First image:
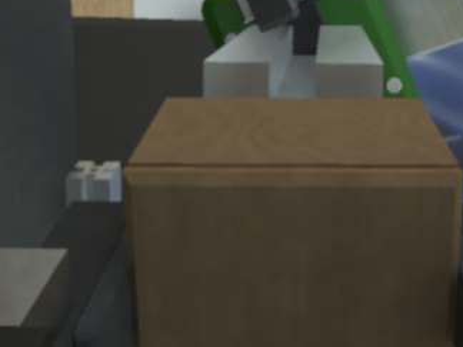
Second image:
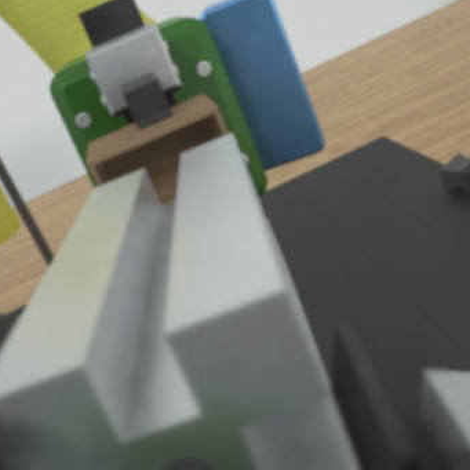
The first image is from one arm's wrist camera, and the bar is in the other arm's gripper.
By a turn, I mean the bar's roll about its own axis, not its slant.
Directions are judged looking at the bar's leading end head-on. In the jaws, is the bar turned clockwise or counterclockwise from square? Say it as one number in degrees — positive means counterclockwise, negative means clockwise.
-24

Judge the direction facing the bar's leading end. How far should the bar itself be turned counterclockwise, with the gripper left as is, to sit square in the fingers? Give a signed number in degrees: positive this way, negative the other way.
+24

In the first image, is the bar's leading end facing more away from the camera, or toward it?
Toward

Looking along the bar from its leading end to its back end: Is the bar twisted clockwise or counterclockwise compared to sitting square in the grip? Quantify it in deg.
Clockwise, 24°
